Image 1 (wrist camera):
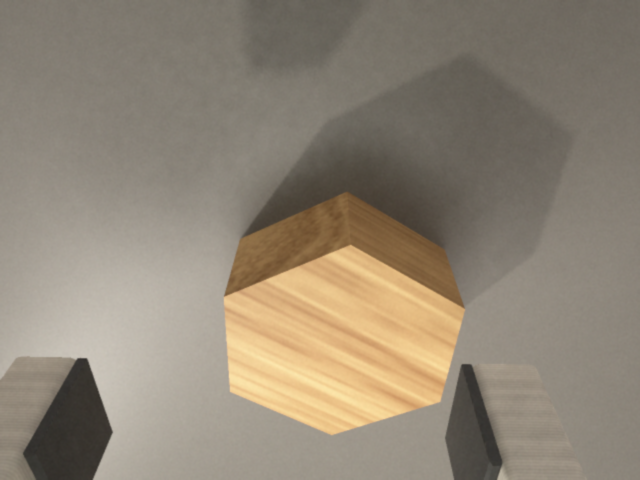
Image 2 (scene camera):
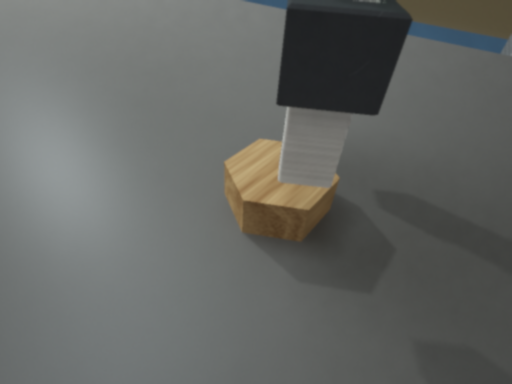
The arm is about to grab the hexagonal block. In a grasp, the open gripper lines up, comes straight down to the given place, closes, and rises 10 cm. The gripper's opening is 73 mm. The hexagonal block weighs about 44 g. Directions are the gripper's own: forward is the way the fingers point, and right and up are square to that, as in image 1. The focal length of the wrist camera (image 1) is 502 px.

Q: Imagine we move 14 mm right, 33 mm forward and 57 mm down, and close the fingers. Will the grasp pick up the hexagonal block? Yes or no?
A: No

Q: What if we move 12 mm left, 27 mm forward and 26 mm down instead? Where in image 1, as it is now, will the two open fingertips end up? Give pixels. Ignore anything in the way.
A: (116, 379) and (374, 383)

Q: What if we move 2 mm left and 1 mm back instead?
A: (92, 400) and (445, 406)
